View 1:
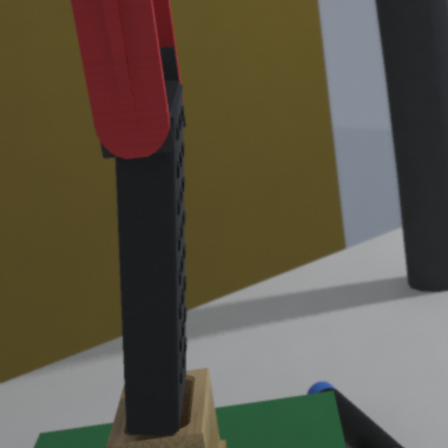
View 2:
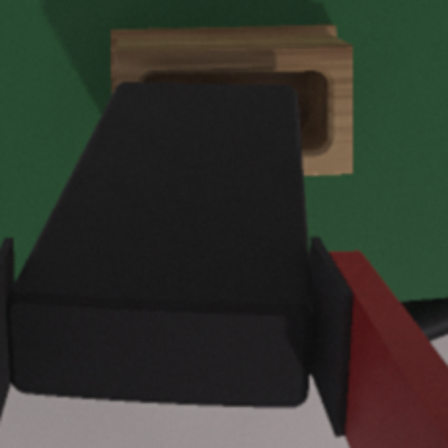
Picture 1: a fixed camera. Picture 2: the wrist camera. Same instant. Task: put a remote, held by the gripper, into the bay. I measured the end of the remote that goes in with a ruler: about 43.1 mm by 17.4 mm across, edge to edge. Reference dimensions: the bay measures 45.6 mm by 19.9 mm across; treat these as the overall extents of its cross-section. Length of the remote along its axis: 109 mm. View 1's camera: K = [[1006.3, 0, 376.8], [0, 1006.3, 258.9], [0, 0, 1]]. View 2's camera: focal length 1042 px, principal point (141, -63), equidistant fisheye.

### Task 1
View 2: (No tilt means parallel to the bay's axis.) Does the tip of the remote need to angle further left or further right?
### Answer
Further left

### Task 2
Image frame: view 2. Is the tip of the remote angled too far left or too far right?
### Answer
Too far right

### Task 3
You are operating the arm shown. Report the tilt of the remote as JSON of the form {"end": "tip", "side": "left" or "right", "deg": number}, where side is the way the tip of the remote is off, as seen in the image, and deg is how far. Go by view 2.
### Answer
{"end": "tip", "side": "right", "deg": 7}

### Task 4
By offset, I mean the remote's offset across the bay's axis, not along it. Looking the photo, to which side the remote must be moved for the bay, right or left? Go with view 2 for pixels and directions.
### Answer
Right

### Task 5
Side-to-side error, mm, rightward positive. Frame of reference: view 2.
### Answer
-7.5 mm

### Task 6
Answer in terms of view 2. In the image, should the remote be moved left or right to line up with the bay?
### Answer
Right

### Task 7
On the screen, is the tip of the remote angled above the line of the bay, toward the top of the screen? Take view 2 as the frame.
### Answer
Yes

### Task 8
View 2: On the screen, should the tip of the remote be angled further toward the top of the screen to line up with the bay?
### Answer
No
